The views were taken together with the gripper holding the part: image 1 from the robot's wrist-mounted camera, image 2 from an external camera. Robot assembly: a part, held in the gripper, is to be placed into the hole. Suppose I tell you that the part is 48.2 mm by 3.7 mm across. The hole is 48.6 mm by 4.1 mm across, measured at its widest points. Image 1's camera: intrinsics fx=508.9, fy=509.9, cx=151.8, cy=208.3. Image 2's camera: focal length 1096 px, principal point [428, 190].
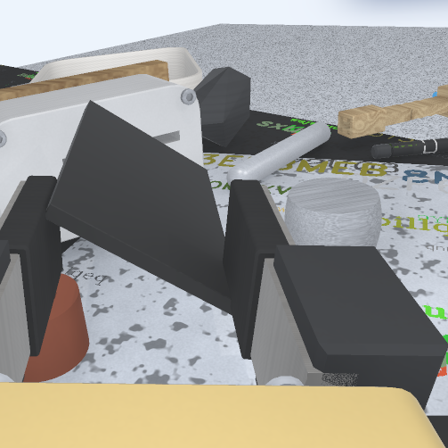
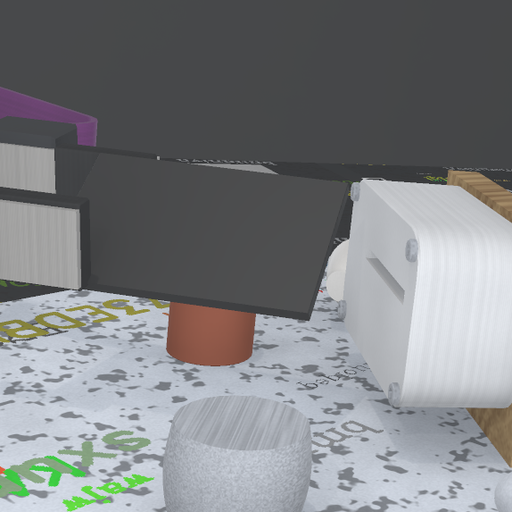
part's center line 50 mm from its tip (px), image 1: [147, 203]
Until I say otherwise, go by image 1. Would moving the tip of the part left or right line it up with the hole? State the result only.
left
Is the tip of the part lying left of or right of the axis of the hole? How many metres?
right, 0.0023 m
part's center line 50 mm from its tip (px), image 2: [163, 227]
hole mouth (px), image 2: [383, 273]
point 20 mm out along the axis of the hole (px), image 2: [316, 270]
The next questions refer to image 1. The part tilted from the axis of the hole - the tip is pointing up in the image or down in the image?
up
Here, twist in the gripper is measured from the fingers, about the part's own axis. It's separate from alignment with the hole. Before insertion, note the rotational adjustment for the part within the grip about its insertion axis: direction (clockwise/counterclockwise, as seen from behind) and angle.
Counterclockwise, 31°
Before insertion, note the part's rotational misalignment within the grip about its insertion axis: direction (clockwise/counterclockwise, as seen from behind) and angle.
Clockwise, 31°
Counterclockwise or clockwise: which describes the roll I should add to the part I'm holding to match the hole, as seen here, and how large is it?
Counterclockwise, 38°.
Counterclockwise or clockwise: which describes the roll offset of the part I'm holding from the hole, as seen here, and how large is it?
Clockwise, 38°.
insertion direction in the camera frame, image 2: [0.96, 0.07, 0.28]
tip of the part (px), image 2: [330, 248]
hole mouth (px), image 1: [123, 149]
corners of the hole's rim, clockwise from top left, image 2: [367, 245], [404, 291], [403, 305], [365, 257]
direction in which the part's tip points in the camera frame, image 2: [0.98, 0.12, -0.13]
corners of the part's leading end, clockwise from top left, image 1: [90, 99], [206, 169], [201, 177], [84, 108]
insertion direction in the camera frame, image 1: [-0.41, -0.35, 0.84]
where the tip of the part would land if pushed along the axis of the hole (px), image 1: [129, 128]
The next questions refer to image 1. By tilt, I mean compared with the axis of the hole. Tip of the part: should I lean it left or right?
Left.
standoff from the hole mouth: 0.0175 m
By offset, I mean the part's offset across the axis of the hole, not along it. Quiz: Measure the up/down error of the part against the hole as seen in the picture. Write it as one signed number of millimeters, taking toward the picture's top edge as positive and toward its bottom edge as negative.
+7.6 mm
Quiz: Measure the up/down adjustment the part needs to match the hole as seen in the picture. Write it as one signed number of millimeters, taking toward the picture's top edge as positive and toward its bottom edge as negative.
-7.6 mm
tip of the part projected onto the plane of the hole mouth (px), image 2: [389, 252]
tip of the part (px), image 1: [147, 139]
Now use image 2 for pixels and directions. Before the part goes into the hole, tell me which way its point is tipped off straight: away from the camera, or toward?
Toward
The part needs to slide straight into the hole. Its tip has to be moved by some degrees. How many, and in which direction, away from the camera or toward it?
24 degrees, away from the camera.
